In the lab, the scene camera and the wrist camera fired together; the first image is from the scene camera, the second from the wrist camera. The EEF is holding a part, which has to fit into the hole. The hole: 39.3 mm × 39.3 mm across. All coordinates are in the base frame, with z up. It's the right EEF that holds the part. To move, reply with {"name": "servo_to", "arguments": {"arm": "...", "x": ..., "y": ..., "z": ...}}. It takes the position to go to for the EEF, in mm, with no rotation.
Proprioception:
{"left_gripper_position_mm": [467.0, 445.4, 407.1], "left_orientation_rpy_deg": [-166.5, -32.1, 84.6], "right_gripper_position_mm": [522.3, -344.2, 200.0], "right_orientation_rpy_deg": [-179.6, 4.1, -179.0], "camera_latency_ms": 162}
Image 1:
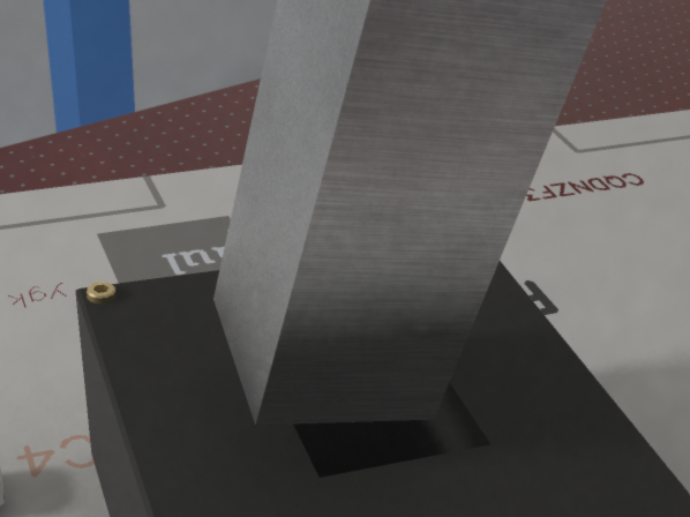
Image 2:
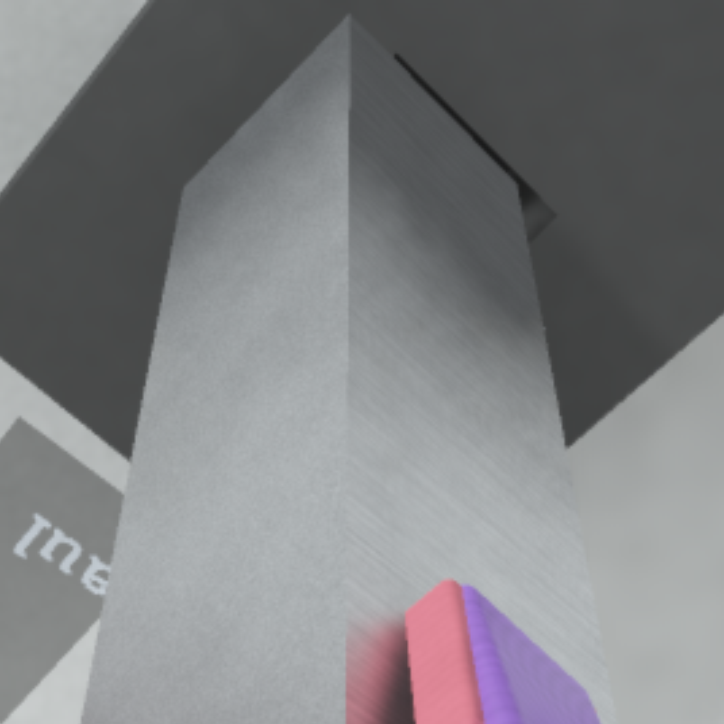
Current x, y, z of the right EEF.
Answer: [522.3, -344.2, 200.0]
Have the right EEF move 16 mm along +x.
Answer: {"name": "servo_to", "arguments": {"arm": "right", "x": 538.3, "y": -344.2, "z": 200.0}}
